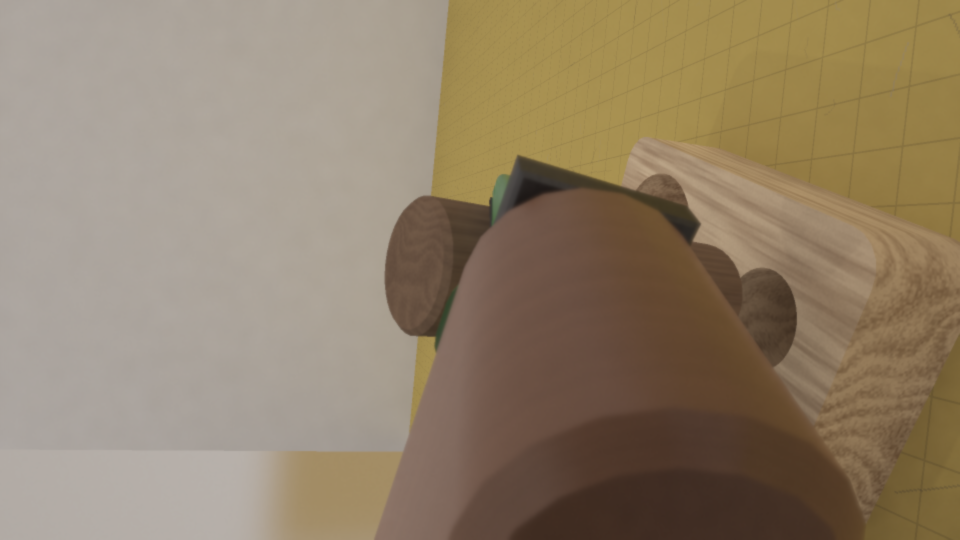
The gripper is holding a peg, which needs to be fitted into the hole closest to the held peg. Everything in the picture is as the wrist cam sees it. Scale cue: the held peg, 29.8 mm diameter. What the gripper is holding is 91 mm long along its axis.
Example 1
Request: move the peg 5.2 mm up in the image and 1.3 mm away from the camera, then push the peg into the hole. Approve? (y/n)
No. That move goes the wrong way. Swing the peg's back end 16 deg away from the camera, pivoting on its tip. Move the peg 5.2 mm down in the image and 1.3 mm away from the camera. Then slide it straight in.
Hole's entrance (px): (758, 319)
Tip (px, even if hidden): (699, 296)
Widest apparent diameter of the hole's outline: 103 px
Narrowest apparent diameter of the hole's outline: 72 px
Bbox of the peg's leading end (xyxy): [662, 249, 741, 343]
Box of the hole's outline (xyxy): [725, 267, 796, 370]
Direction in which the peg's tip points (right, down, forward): [0.84, 0.09, 0.53]
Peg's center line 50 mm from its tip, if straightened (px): (535, 282)
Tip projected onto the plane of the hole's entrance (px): (762, 301)
